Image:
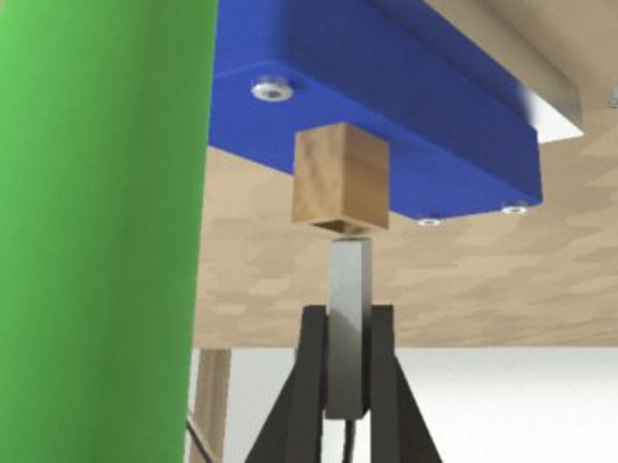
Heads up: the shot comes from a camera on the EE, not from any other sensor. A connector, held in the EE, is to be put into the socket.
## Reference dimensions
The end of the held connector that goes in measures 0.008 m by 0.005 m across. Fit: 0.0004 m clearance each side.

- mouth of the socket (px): (341, 227)
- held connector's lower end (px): (351, 238)
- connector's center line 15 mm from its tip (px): (351, 338)
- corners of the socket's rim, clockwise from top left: (308, 224), (339, 219), (372, 229), (342, 234)
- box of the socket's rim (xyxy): [308, 219, 372, 234]
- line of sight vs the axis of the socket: 78 degrees
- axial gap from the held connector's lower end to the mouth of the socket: 1.2 mm
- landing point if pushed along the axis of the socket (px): (351, 231)
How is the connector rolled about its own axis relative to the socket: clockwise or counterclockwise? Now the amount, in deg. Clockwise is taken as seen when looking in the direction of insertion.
22 degrees clockwise
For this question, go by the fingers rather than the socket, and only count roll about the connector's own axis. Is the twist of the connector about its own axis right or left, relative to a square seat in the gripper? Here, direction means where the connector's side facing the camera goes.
left
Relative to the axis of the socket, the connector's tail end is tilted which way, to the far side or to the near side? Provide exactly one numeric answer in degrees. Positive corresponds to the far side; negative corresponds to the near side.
15
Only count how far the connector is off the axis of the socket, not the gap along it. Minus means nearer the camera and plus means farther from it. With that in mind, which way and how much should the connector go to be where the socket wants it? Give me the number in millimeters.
-3.1 mm
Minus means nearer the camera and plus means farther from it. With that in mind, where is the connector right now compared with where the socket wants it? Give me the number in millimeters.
+3.1 mm
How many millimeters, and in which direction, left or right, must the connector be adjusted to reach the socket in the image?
1.7 mm, left
